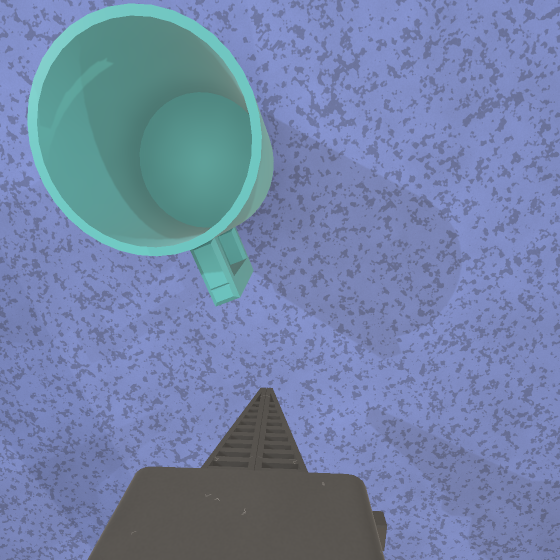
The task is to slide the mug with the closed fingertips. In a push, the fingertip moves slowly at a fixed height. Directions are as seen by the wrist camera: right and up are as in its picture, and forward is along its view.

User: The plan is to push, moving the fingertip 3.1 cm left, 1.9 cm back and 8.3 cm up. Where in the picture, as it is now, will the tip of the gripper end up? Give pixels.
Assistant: (200, 236)

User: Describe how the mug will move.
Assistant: It slides along with almost no turn.

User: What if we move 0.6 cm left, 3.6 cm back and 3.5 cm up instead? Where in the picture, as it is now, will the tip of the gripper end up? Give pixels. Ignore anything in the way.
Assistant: (250, 343)

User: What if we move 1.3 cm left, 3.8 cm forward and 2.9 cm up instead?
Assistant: (248, 331)

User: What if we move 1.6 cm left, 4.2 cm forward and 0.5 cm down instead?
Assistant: (244, 381)

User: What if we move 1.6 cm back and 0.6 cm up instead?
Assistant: (265, 394)

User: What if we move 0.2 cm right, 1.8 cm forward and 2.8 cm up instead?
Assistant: (271, 338)

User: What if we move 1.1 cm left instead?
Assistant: (246, 396)

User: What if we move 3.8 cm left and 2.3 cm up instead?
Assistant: (195, 352)

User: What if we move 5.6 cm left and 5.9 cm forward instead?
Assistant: (190, 368)
